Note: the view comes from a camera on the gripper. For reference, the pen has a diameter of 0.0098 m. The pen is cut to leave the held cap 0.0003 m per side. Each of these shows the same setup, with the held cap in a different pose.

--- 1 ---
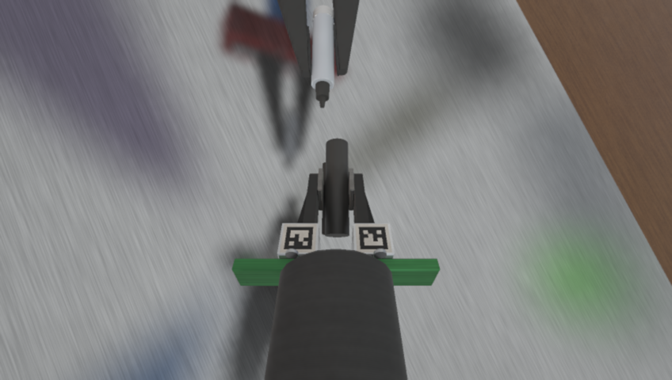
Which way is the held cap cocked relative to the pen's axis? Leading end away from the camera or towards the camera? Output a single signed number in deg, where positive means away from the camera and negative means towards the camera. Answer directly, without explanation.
2
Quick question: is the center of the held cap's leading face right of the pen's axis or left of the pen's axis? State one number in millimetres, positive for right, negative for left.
9.4
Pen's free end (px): (322, 107)

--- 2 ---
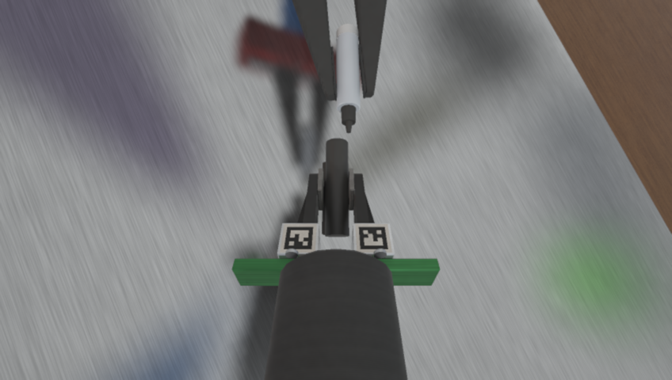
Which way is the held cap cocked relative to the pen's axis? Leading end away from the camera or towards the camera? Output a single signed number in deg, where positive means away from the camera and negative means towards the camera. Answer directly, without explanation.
0
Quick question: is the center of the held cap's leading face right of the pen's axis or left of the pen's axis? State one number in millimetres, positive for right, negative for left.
-7.2
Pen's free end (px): (348, 132)

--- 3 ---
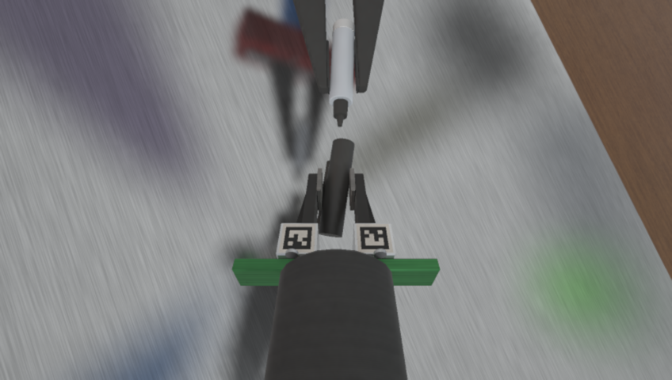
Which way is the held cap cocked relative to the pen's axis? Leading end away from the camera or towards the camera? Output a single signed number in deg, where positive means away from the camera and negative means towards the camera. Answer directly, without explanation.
0
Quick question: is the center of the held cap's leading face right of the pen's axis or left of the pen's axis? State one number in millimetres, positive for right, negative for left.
2.8
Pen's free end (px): (339, 125)
